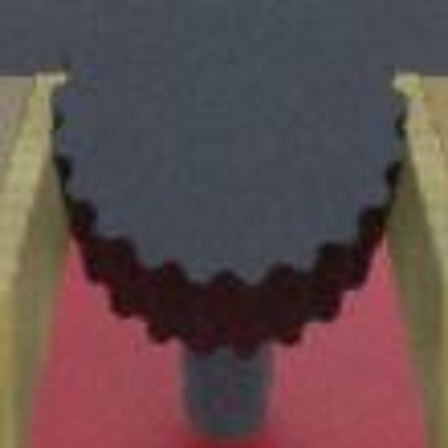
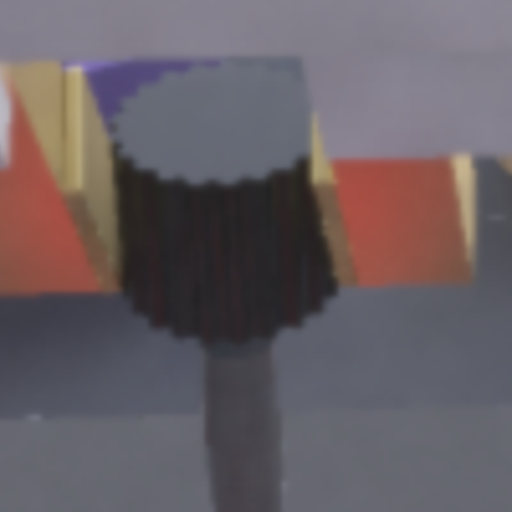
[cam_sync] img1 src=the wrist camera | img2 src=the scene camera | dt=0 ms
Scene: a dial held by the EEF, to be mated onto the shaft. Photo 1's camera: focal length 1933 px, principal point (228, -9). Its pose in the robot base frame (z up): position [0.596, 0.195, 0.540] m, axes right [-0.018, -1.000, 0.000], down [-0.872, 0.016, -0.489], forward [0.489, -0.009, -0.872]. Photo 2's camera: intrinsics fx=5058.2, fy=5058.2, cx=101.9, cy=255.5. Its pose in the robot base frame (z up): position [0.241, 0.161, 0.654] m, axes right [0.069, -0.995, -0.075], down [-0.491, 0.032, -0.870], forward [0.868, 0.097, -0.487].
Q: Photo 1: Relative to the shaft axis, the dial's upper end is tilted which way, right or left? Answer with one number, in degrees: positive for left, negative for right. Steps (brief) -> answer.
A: Bottom at (227, 205)
10 mm back along its center line: (228, 154)
If it were straight, that would be at (227, 139)
The difference has a component of 1.3 px right
At about 16.8 px/mm, that's 1.3 / 16.8 = 0.1 mm
Its upper end leans asin(0.1 / 10) = 1° that way, so its bottom points left
Answer: -1
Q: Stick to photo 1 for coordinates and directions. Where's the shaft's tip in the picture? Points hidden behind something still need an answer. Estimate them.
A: (227, 239)
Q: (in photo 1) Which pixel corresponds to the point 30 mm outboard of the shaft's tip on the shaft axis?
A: (226, 30)
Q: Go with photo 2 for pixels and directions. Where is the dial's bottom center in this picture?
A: (232, 281)
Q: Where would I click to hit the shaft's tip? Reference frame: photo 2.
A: (236, 339)
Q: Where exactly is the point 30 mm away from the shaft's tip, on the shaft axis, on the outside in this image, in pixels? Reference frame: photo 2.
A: (215, 50)
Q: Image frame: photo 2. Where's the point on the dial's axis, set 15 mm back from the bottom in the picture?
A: (222, 145)
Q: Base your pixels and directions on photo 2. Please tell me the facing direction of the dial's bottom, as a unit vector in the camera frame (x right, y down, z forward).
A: [0.08, 0.82, 0.56]
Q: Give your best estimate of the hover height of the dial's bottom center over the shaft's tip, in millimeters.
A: 6.2 mm
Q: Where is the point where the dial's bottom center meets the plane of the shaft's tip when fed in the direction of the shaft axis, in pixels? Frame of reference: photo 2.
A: (236, 339)
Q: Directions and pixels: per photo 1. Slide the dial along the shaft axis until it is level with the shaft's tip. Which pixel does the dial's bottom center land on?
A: (227, 241)
